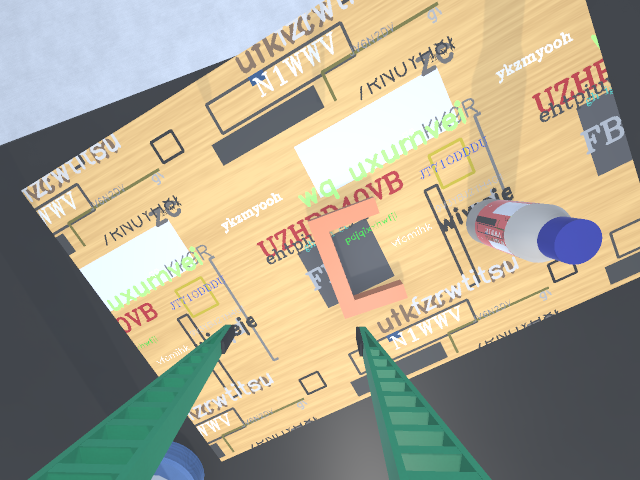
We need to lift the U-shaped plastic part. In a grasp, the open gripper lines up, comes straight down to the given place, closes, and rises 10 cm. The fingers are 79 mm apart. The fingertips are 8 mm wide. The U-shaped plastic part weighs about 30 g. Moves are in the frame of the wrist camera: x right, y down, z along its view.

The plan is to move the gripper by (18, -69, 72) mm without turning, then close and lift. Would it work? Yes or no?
Yes

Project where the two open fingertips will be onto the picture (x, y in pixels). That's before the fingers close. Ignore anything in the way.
(278, 229) and (365, 230)
